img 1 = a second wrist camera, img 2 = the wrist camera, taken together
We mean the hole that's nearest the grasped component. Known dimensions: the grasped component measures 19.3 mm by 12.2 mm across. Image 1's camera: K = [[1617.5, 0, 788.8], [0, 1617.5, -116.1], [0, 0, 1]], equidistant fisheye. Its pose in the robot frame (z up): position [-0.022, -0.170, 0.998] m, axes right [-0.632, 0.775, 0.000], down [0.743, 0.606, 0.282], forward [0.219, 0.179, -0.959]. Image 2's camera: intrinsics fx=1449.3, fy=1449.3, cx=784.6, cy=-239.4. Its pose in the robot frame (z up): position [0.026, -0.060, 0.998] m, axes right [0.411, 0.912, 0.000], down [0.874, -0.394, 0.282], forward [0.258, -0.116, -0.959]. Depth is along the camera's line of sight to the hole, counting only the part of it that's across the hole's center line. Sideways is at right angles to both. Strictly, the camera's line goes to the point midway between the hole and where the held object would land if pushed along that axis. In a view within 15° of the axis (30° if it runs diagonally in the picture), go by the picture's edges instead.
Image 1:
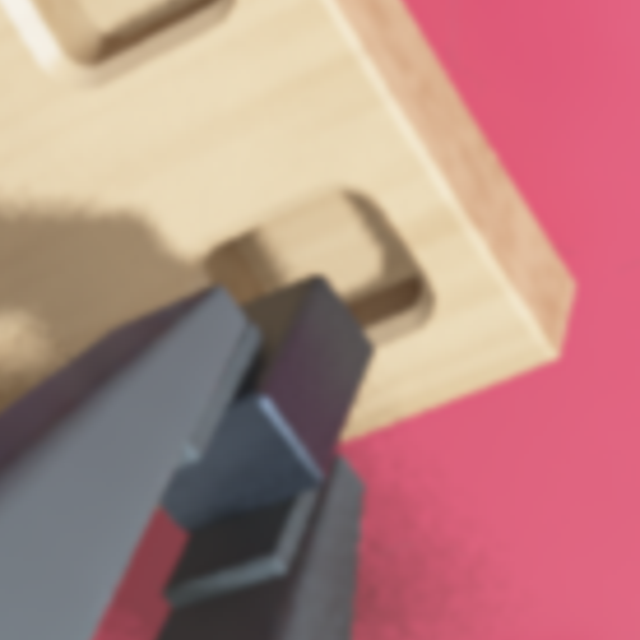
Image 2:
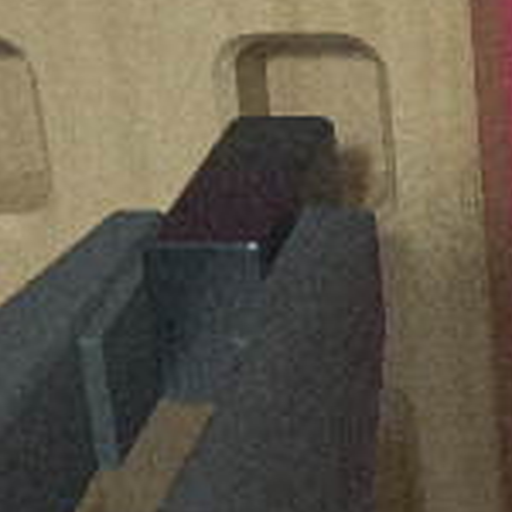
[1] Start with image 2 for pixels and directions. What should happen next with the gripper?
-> It's lined up and straight, so guide it straight in.

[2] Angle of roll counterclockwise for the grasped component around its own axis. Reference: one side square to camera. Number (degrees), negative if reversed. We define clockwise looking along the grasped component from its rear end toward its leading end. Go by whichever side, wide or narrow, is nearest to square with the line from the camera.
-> 31
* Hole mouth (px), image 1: (306, 286)
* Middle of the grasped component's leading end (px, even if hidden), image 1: (283, 339)
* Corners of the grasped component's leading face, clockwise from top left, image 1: (193, 326), (321, 271), (376, 351), (248, 402)
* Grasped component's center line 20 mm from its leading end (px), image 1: (231, 442)
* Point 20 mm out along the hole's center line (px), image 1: (258, 380)
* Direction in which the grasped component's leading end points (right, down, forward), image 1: [0.00, -0.29, 0.96]
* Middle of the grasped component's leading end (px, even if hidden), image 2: (289, 187)
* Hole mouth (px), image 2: (306, 137)
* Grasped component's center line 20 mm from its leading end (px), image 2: (226, 297)
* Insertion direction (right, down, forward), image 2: [0.00, -0.28, 0.96]
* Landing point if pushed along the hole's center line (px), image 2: (315, 143)
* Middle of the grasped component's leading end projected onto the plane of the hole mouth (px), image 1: (306, 296)
